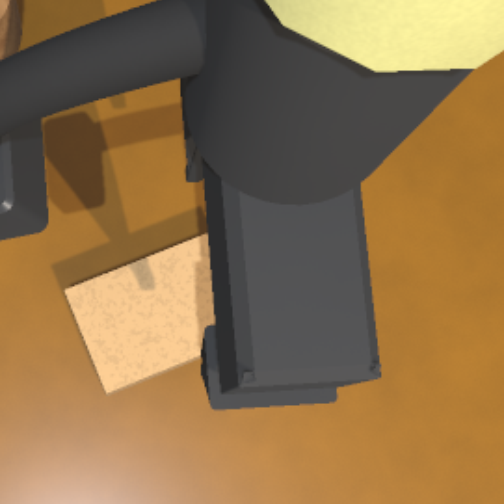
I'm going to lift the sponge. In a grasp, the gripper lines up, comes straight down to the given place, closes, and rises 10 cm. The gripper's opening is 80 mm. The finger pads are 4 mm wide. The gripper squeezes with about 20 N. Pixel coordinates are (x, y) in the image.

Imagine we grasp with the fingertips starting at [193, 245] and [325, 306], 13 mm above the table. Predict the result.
A finger hits the sponge on the way in.
